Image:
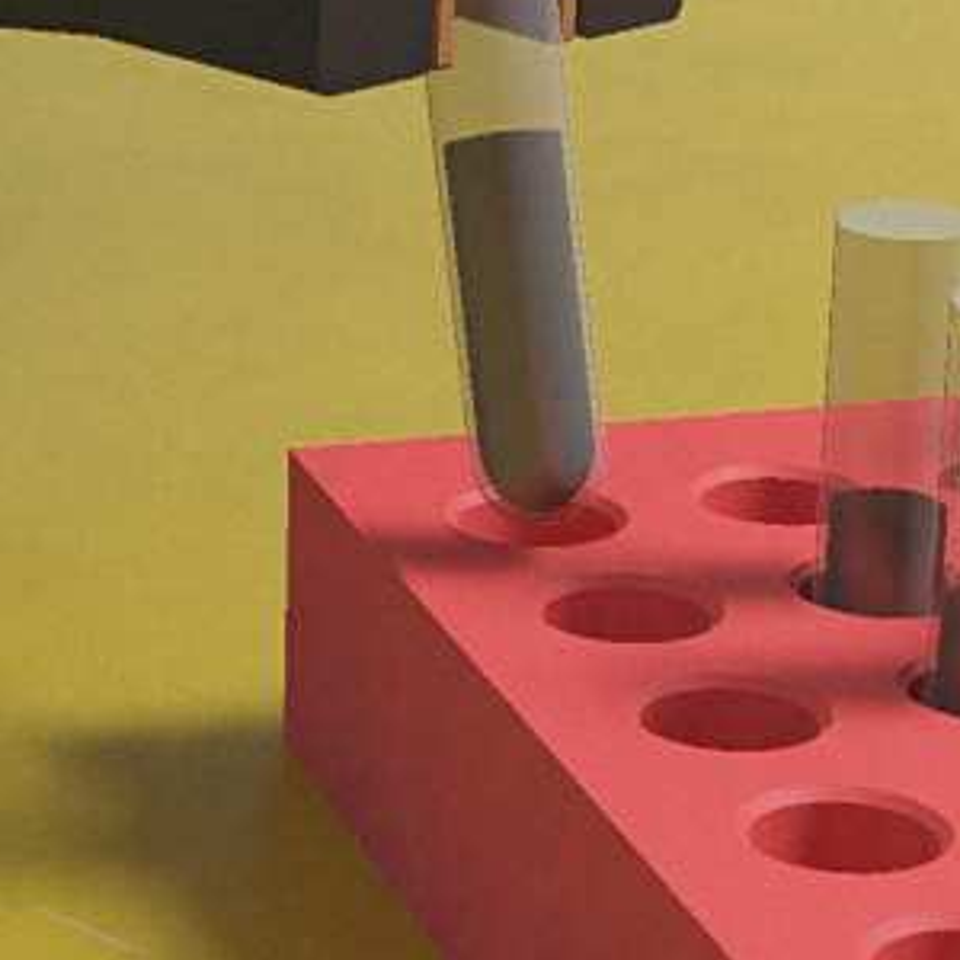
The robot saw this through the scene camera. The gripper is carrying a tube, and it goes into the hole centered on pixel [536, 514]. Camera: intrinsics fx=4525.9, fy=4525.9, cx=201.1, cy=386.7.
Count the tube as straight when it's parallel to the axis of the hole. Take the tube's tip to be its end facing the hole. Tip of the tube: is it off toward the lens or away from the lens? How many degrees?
Toward the lens, 8°
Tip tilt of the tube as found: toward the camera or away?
As found, the tip is tilted 8° toward the camera.
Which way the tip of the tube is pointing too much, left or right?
It points too much to the right.
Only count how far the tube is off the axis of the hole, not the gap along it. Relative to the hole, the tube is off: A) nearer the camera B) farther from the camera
A
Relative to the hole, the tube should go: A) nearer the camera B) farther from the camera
B
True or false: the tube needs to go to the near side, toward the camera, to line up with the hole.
False
